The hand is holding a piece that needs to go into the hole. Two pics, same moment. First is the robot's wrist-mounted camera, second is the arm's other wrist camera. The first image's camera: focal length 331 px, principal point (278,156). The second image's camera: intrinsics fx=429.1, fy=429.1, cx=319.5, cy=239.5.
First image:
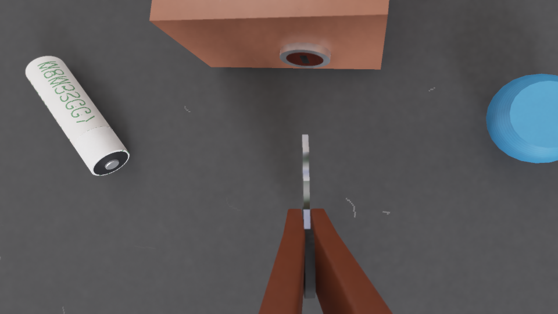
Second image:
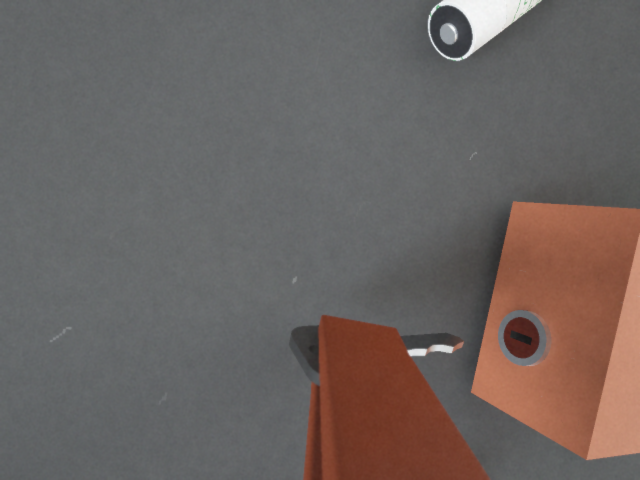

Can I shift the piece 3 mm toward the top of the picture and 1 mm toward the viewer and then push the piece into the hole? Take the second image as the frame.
No. Tilt the piece's rear end 6.3° toward the top of the picture, pivoting on its tip. Twist it 14.9° anticlockwise, as seen from its rear end. Then make that move, and guide it straight in.
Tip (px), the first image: (304,135)
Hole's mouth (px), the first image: (304,59)
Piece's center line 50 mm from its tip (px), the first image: (307,277)
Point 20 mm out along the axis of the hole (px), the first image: (299,113)
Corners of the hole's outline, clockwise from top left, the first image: (299,55), (306,55), (310,63), (303,63)
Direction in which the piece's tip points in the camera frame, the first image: [-0.01, -1.00, 0.08]
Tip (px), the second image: (460,342)
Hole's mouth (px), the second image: (520,337)
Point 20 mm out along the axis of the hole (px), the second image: (479,334)
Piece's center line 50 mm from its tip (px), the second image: (316,354)
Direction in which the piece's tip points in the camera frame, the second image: [0.89, 0.04, 0.45]
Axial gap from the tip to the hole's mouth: 28 mm
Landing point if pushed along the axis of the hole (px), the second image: (519,345)
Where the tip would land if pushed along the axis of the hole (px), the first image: (312,59)
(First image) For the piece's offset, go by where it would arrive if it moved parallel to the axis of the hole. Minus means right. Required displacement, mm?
3 mm
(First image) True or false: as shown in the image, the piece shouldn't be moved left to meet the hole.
False
